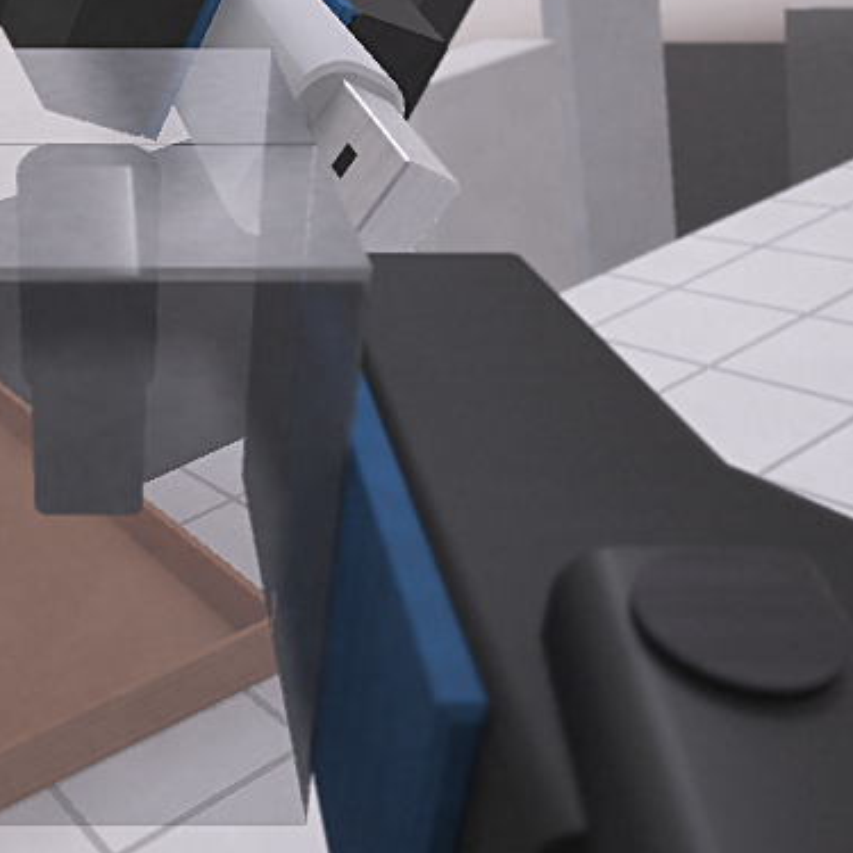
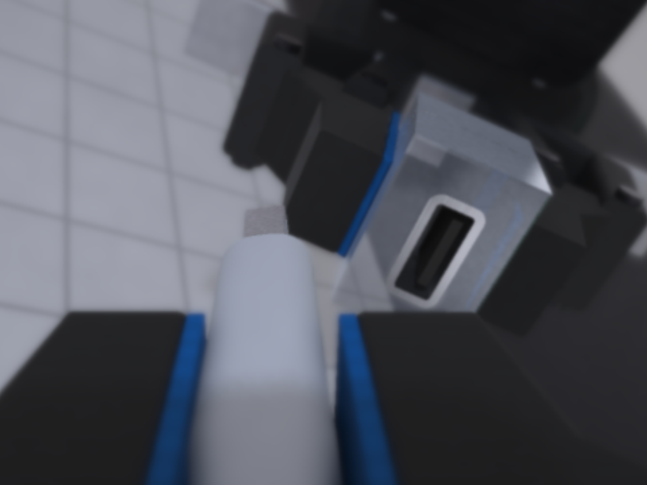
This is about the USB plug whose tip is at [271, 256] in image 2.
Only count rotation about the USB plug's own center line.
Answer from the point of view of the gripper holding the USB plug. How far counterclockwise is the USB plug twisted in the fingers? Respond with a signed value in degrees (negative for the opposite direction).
+8

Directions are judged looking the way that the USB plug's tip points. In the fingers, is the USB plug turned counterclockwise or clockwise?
Counterclockwise
